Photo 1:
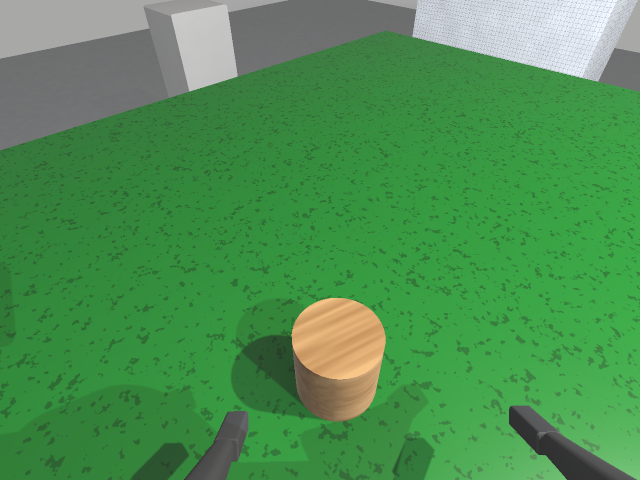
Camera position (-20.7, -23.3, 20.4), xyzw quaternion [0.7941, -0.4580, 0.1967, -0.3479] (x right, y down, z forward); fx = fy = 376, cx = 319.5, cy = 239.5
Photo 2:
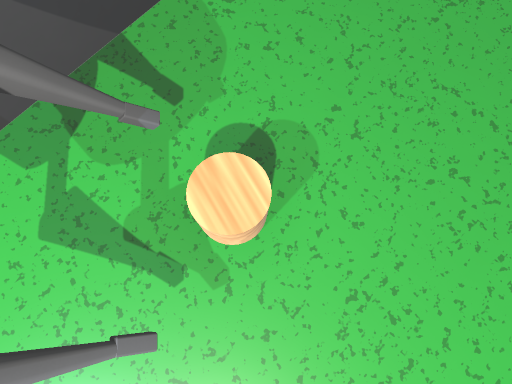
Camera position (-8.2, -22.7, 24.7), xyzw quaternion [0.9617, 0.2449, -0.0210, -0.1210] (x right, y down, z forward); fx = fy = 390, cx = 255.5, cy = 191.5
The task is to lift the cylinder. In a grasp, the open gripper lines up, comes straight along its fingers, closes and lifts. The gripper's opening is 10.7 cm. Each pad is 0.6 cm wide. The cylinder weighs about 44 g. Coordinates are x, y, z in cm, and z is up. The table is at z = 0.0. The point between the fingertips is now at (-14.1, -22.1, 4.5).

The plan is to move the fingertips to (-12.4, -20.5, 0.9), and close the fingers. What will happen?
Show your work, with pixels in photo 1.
Open fingertips: (253, 403) and (459, 399)
Their height above the table: 0.9 cm
Way in: clear.
The fingers overlap it by 1.0 cm from their tips.
They meet a corner or a slope.
That's too steep for friction to hold.
Answer: It slips out as the fingers close.

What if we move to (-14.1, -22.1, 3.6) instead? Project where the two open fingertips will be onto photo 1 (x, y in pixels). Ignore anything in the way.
(250, 428) and (501, 422)

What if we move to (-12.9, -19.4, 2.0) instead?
(227, 391) and (439, 387)

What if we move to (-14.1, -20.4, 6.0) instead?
(209, 383) and (475, 377)
